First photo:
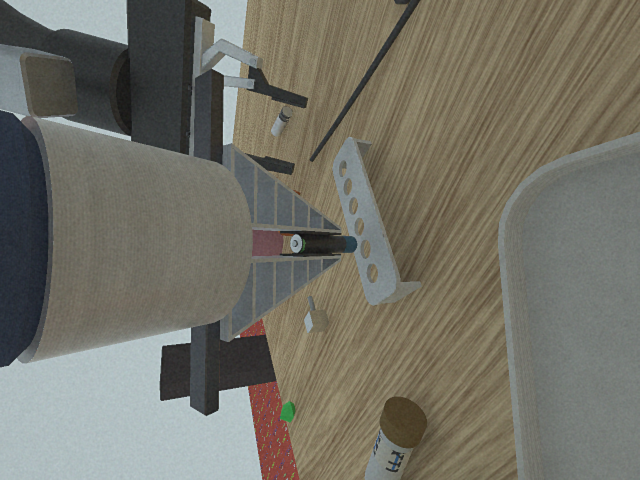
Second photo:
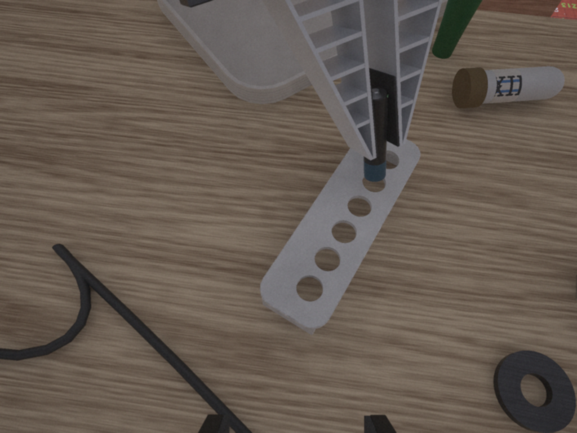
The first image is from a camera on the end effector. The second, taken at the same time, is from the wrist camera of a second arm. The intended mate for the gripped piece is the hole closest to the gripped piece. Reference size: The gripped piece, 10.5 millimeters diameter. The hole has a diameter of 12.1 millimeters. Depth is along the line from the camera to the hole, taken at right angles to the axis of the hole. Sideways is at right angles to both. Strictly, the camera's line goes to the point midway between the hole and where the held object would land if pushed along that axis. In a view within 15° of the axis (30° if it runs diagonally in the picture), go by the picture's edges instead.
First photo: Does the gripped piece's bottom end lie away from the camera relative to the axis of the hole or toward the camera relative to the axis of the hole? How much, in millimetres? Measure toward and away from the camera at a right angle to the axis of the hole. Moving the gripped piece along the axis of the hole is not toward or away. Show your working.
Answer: The first photo: tip at (351, 244), hole at (365, 249)
The second photo: tip at (374, 175), hole at (374, 182)
Let g be the gap along the axis, d the offset away from the first photo's camera, and s the offset downward in the first photo
s ≈ -2.8 mm
In the first photo it looks 8.7 mm out along the axis: 0.85 g + 0.53 d = 8.7
In the second photo it looks 3.1 mm out along the axis: 0.56 g - 0.5 d + 0.66 s = 3.1
Solving: g = 9.7 mm, d = 0.9 mm
Final answer: 0.9 mm away

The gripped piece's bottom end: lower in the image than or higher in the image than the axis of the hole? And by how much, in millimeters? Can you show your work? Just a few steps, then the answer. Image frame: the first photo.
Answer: Tip at (351, 244), hole at (365, 249)
Gap along the axis ≈ 9.7 mm
Pushed straight in, it lands at (364, 244)
Its miss has a component of 4.4 px up in the image
Scale that way ≈ 1.59 px/mm
Offset = 4.4 / 1.59 = 2.8 mm
Final answer: 2.8 mm higher

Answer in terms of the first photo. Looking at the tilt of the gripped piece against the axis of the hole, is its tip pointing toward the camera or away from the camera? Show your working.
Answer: If it were straight, the gripped piece would be seen about 60° from end-on
It's seen about 40° from end-on
Its back end leans 60 - 40 = 20° toward the camera, so its tip points away from the camera
Final answer: Away

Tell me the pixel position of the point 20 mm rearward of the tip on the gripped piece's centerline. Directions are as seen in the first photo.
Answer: (328, 244)

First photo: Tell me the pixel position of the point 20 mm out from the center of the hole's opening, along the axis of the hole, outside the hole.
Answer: (336, 248)

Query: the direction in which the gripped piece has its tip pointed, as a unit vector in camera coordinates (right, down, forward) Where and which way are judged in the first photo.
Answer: [0.71, 0.01, 0.70]

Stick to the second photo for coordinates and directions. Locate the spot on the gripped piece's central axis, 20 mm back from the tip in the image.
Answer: (374, 141)

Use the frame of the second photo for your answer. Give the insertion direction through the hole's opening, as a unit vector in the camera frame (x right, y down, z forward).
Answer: [-0.02, 0.45, 0.89]

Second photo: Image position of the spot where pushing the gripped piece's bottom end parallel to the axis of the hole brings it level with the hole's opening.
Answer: (370, 185)
